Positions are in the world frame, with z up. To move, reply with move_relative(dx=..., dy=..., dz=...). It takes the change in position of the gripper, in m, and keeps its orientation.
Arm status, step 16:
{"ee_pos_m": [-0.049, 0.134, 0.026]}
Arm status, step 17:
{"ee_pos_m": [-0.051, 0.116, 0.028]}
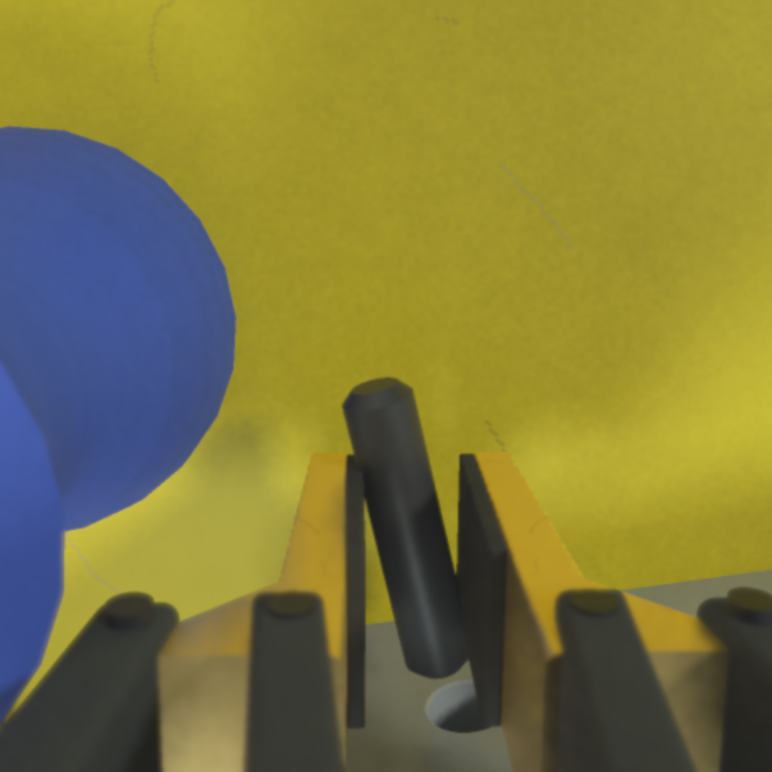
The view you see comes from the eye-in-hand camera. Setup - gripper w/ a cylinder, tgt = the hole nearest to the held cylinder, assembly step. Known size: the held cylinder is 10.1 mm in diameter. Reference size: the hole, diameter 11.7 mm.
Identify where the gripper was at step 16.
[-0.049, 0.134, 0.026]
